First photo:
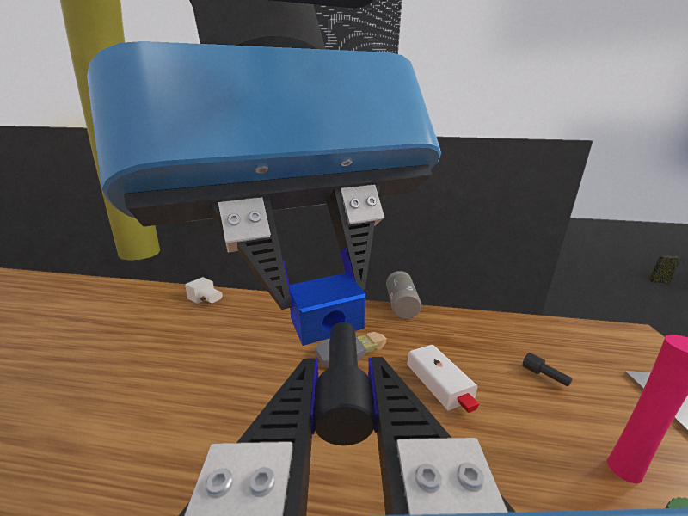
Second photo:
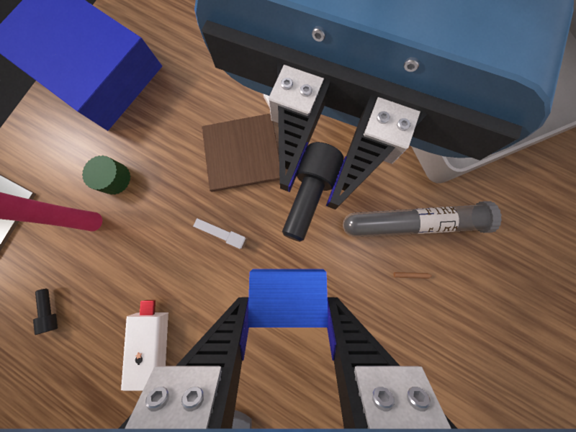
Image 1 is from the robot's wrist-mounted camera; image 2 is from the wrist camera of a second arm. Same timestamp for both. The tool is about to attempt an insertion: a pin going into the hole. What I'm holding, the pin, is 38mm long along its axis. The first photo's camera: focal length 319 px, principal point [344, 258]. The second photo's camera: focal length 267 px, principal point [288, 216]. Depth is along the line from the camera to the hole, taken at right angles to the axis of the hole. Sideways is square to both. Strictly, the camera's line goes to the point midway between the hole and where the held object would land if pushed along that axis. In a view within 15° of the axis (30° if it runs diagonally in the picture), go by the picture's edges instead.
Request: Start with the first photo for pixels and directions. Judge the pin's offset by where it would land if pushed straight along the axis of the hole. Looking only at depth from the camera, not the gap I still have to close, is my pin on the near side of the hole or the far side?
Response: It's on the near side.
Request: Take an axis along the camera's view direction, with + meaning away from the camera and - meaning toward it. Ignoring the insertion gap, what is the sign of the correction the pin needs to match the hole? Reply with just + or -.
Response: +
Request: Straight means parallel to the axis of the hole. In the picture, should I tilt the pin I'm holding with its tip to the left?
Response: Yes
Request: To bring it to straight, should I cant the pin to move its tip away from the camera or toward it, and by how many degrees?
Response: Tip toward the camera, 10°
